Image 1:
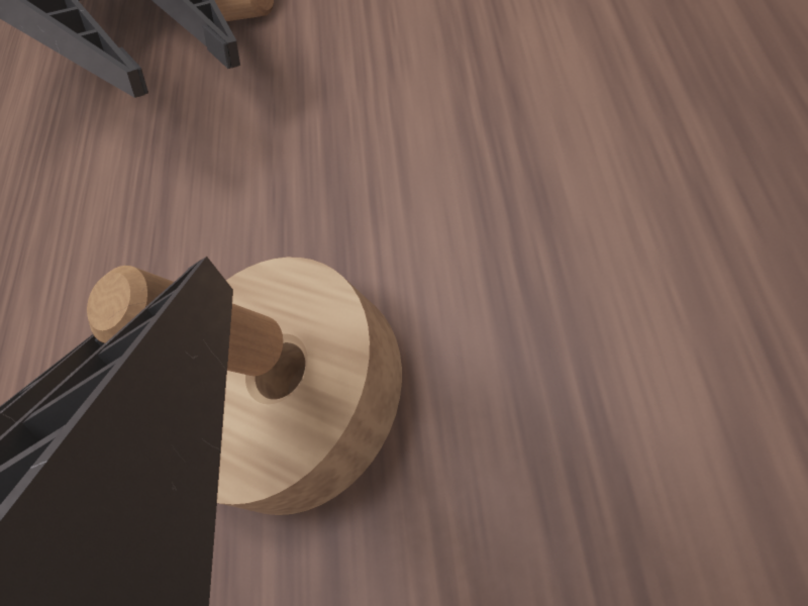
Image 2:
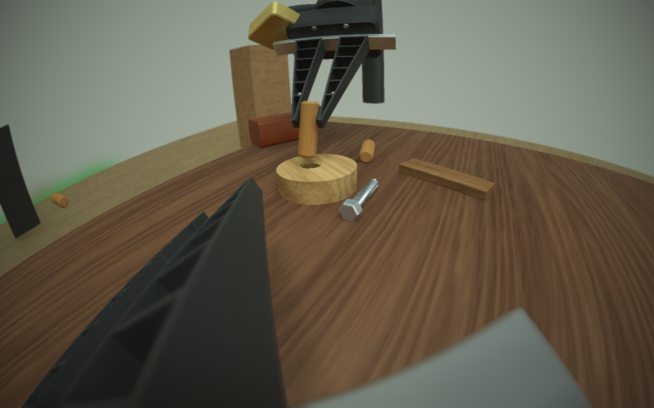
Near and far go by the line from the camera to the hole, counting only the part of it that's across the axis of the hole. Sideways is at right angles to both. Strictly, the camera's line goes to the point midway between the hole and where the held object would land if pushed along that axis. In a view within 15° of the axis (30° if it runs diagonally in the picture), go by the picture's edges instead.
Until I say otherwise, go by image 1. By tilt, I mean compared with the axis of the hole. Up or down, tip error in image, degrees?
Up 9°
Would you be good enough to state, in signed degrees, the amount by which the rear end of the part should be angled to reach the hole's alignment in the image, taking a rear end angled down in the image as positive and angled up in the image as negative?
-9°
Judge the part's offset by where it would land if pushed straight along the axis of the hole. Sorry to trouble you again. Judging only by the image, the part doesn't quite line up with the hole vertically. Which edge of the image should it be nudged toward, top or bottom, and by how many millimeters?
Bottom, 2.9 mm
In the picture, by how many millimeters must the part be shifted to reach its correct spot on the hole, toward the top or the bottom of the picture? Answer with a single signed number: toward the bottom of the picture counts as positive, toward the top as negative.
+2.9 mm
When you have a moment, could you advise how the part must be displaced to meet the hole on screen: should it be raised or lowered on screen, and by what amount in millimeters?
Lowered, 2.9 mm
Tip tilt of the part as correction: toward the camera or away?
As correction, the tip should be tilted 5° toward the camera.
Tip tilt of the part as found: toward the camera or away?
As found, the tip is tilted 5° away from the camera.
